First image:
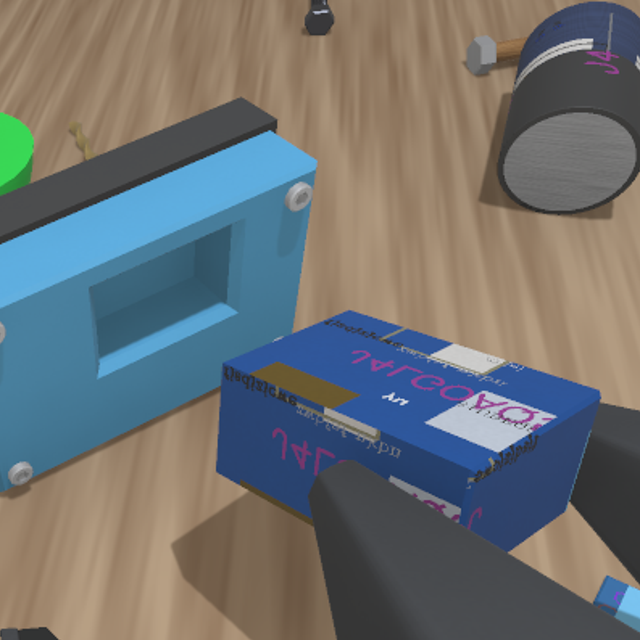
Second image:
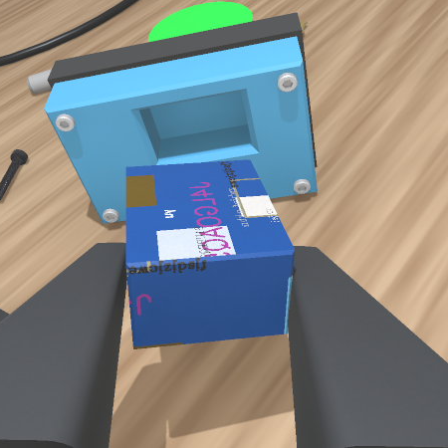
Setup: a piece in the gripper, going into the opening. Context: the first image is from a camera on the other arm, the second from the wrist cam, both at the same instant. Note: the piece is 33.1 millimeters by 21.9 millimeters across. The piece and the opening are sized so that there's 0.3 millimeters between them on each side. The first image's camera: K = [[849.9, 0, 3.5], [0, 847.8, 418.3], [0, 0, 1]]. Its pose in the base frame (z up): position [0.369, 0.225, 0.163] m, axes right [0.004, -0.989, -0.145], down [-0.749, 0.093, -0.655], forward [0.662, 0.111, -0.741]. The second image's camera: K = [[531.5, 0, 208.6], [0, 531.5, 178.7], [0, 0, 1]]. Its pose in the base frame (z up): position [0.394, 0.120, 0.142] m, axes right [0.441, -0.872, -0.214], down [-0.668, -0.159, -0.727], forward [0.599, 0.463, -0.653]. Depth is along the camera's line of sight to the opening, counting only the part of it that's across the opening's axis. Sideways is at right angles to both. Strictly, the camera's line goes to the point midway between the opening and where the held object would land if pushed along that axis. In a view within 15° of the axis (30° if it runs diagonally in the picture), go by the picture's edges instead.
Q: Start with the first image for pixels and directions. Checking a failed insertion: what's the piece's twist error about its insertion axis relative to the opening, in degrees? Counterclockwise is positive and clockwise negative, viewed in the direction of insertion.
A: -13.2°
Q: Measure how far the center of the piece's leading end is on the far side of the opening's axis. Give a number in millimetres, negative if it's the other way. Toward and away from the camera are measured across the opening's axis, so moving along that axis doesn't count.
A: -4.2
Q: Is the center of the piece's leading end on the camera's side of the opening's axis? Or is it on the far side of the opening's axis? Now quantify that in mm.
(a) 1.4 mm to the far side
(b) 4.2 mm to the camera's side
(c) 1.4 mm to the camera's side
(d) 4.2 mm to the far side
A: b
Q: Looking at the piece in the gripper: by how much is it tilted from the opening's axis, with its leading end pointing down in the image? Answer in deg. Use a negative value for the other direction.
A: 16.6
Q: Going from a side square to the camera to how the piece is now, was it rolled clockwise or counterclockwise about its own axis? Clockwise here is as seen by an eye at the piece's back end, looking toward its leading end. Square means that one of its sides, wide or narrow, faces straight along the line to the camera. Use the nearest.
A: Counterclockwise
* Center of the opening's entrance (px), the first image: (169, 301)
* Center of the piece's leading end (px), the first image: (280, 388)
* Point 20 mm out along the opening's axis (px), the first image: (225, 354)
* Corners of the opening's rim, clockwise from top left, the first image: (97, 291), (237, 228), (231, 309), (104, 369)
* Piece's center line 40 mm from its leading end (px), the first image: (496, 481)
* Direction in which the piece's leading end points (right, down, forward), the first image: [-0.56, -0.37, 0.74]
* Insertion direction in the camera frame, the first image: [-0.44, -0.63, 0.64]
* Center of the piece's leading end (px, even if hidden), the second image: (189, 198)
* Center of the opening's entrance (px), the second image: (197, 132)
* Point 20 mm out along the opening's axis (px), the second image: (195, 171)
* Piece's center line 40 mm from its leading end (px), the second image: (209, 289)
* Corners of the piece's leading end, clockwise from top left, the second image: (128, 168), (247, 160), (245, 225), (134, 234)
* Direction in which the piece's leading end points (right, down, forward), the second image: [-0.14, -0.45, 0.88]
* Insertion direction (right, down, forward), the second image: [0.01, -0.67, 0.74]
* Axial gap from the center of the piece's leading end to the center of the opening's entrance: 36.6 mm
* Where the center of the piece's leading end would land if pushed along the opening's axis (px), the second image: (193, 120)
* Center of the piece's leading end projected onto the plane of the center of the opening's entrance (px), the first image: (168, 283)
